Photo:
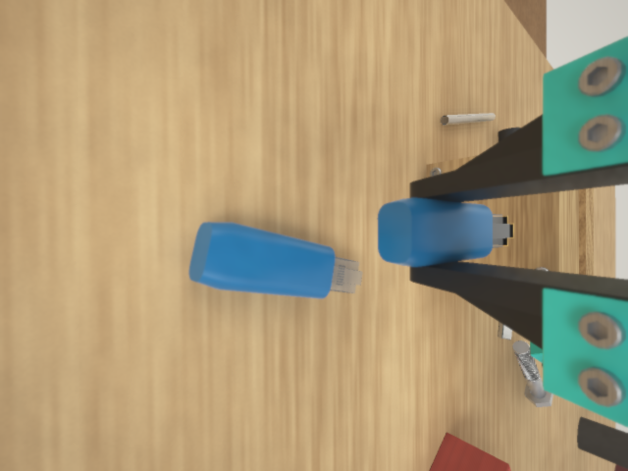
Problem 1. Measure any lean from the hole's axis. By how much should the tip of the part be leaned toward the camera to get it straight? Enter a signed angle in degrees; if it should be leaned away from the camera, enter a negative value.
-3°
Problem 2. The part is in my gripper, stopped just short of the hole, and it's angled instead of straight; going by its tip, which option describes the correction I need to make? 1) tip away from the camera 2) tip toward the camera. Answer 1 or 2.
1
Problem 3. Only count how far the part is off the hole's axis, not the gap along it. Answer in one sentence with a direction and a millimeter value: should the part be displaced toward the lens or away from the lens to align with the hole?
It should be displaced 6.4 mm away from the lens.
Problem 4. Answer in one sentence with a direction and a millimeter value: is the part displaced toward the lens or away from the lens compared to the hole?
It is displaced 6.4 mm toward the lens.
